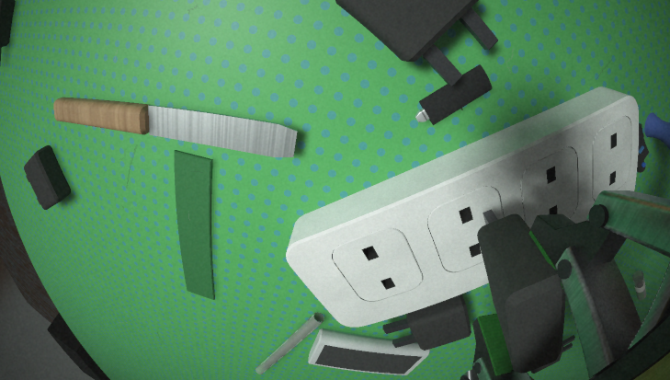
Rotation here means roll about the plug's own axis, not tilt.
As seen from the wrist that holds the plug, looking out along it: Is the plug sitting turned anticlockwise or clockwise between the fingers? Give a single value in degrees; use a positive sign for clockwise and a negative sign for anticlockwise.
-29.8

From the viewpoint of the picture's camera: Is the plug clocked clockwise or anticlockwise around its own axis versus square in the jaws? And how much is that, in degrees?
Anticlockwise, 29.8°

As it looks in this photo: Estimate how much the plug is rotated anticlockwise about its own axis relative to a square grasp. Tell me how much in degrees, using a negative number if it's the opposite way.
29.8
